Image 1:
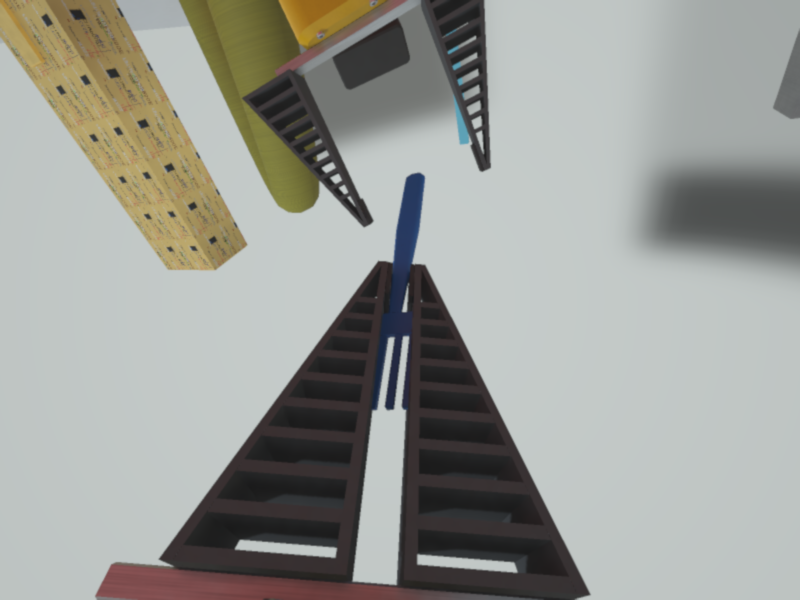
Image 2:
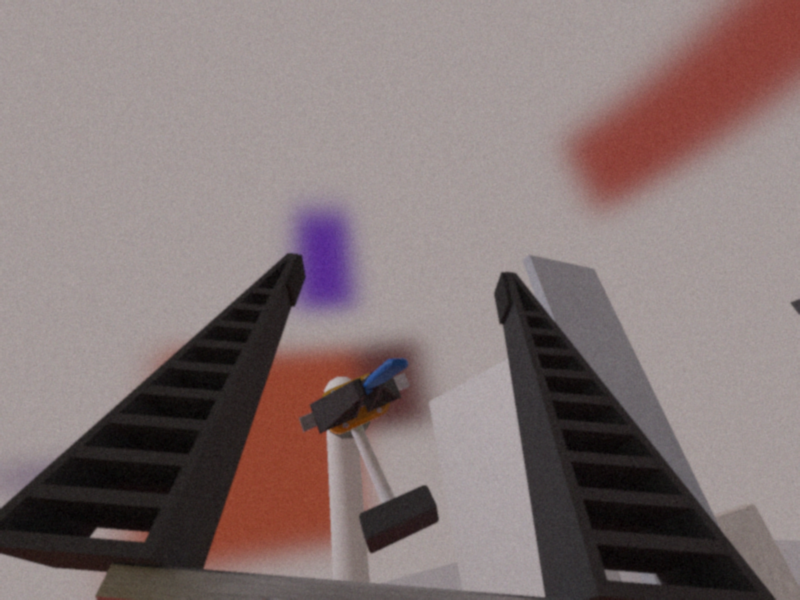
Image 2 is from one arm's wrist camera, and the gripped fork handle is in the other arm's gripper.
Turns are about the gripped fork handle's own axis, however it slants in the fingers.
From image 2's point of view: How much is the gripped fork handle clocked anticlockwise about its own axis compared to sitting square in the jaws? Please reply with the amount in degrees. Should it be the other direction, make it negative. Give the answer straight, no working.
-18
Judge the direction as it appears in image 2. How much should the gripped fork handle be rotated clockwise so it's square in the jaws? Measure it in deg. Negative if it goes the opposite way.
-18
